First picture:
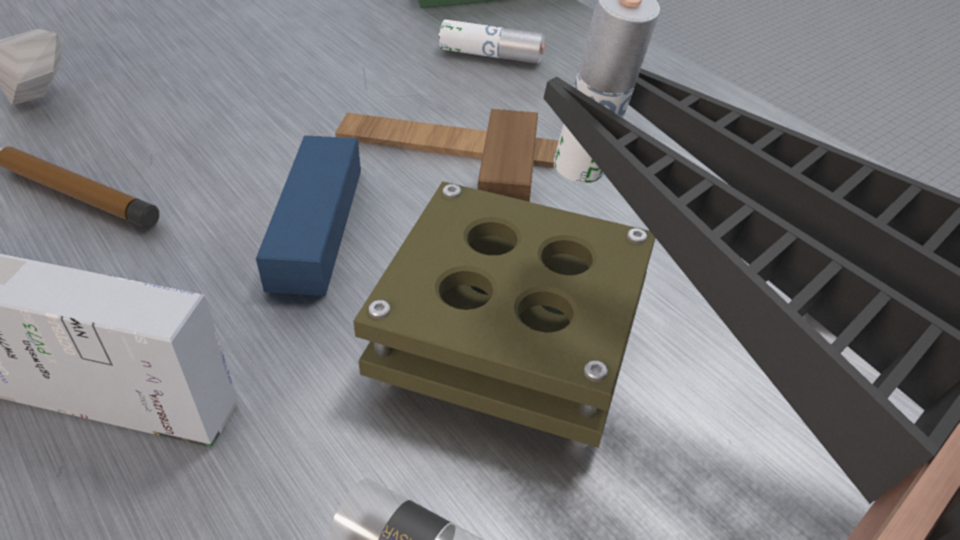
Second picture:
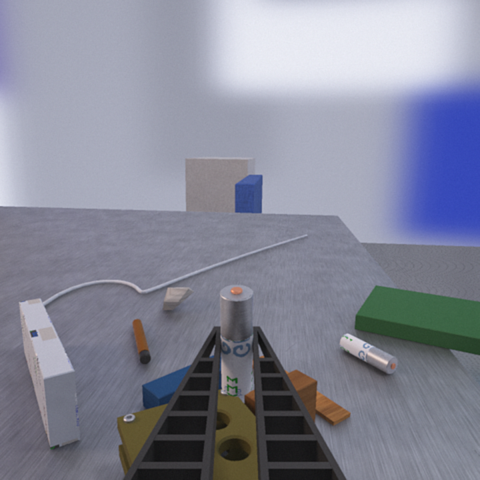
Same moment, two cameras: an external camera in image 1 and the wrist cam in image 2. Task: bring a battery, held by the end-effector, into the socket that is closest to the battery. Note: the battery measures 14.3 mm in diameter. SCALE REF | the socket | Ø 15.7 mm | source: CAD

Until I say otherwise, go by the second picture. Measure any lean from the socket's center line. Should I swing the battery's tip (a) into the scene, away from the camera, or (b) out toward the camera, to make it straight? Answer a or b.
b
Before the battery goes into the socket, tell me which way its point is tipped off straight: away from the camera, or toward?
Away
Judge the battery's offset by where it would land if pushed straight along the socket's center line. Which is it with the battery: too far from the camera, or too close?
Too far from the camera, 0.8 mm.
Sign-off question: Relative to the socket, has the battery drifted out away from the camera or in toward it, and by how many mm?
Out away from the camera, 0.8 mm
